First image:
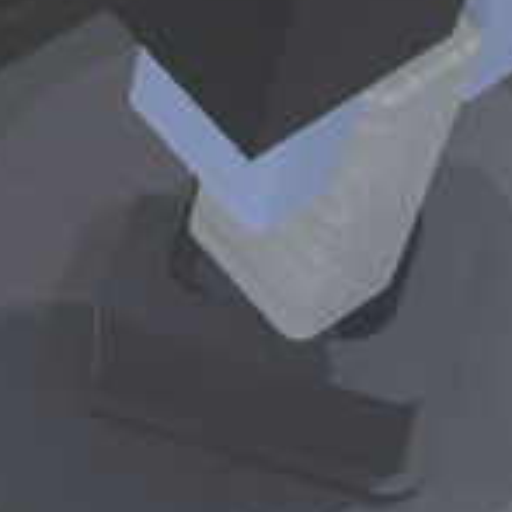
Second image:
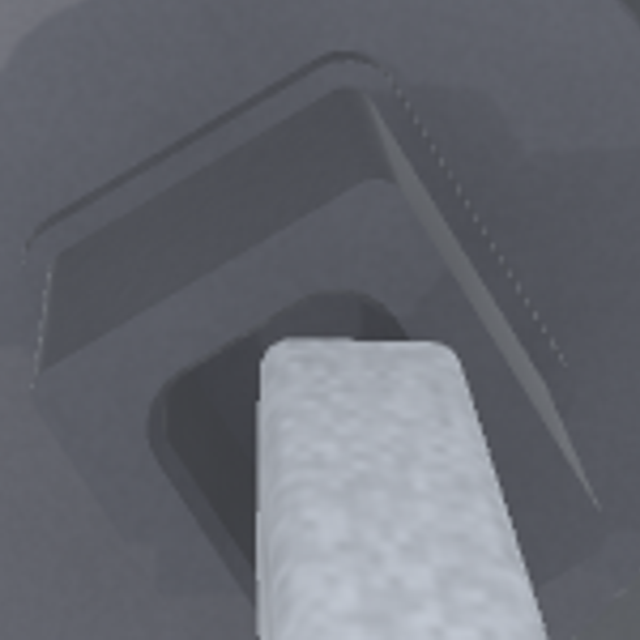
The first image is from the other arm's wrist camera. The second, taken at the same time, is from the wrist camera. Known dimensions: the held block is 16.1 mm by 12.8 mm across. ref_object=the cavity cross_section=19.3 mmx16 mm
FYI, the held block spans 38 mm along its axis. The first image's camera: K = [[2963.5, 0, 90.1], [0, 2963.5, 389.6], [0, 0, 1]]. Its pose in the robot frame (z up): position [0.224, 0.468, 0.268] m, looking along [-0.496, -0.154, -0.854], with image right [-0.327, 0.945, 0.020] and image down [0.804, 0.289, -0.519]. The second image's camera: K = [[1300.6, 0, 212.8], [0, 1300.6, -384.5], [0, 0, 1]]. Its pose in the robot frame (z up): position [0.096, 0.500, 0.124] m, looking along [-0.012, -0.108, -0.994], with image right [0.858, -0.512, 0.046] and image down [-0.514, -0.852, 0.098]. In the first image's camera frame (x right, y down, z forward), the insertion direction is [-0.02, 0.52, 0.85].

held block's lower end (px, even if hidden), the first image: [289, 254]
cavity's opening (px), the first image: [296, 240]
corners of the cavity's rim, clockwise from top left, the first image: [222, 144], [422, 202], [373, 341], [168, 279]
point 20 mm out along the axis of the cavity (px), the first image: [315, 108]
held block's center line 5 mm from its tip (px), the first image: [298, 224]
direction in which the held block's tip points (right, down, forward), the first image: [-0.11, 0.49, 0.87]
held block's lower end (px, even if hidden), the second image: [357, 458]
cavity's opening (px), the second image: [324, 464]
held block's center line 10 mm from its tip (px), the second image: [376, 576]
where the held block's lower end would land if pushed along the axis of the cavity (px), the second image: [355, 447]
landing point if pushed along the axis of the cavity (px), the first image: [288, 260]
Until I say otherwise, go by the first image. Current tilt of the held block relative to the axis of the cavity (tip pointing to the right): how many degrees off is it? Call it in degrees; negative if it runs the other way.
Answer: -5.6
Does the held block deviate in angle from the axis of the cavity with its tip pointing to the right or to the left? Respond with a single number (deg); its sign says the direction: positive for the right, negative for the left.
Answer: -5.6
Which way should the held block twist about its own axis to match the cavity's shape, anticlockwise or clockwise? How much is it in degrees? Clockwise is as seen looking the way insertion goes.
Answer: anticlockwise, 32.0°
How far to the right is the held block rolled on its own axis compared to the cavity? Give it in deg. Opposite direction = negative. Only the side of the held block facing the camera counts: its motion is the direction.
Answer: -32.0
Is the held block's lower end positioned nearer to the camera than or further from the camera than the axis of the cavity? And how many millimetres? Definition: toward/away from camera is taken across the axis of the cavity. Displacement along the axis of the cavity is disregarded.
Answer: nearer, 2.3 mm
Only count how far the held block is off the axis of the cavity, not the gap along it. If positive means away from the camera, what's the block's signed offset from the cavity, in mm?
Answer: -2.3 mm
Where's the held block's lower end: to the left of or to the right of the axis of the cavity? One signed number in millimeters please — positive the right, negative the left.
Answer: -0.5
